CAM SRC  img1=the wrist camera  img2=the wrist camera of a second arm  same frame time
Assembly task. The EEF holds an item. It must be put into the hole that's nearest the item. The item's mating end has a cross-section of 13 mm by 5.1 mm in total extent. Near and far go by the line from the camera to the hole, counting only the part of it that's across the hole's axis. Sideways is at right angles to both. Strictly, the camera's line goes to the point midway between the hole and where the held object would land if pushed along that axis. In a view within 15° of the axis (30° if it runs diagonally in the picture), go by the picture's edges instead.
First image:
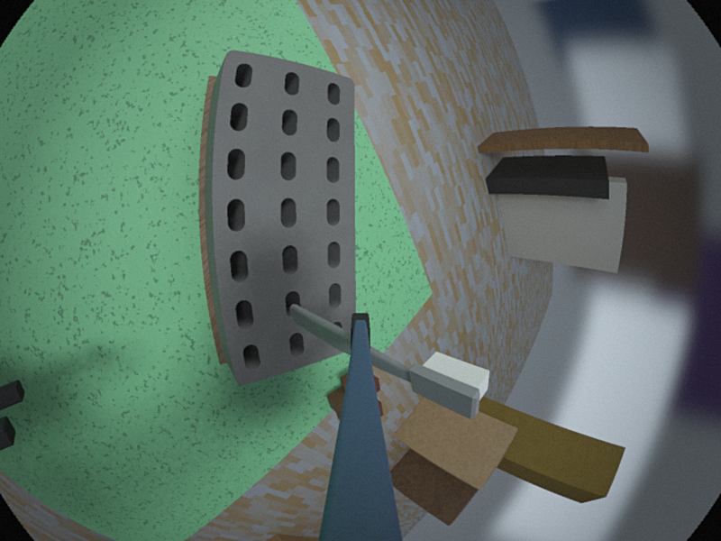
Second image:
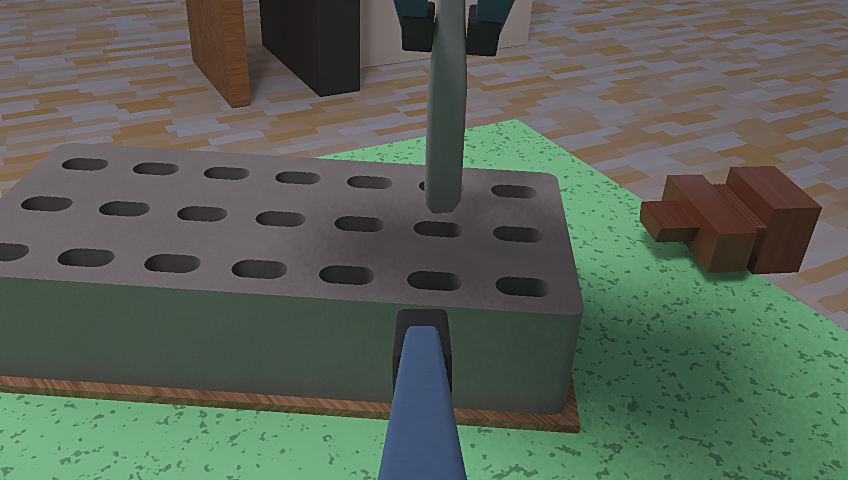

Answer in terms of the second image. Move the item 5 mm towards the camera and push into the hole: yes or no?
No. That move goes the wrong way. Roll the item 16° clockwise, as seen from its tail end. Shift the item 5 mm away from the camera. Then guide it straight in.
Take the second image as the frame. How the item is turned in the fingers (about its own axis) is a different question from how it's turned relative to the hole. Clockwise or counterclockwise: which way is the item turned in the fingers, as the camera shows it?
counterclockwise
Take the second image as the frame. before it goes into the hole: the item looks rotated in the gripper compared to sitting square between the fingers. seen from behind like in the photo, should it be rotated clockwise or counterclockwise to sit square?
clockwise
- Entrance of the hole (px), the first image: (293, 304)
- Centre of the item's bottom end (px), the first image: (293, 312)
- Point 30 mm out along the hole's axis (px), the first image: (316, 318)
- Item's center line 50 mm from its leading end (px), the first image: (342, 340)
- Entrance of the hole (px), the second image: (438, 229)
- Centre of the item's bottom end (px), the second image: (442, 211)
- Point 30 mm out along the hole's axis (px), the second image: (443, 154)
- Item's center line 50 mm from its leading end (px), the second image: (448, 73)
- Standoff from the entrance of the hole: 11 mm
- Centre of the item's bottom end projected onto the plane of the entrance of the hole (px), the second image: (440, 236)
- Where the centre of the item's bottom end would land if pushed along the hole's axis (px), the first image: (286, 307)
